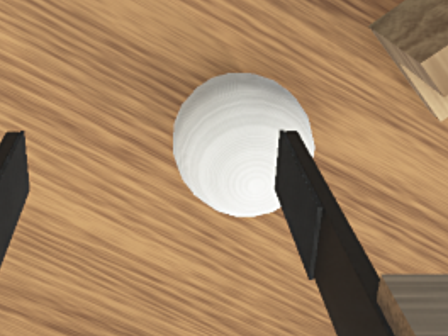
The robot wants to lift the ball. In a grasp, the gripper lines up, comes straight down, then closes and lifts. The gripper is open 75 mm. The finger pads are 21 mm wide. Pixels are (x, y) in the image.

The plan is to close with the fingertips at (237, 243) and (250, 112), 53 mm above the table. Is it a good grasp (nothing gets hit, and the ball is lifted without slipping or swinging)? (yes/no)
no
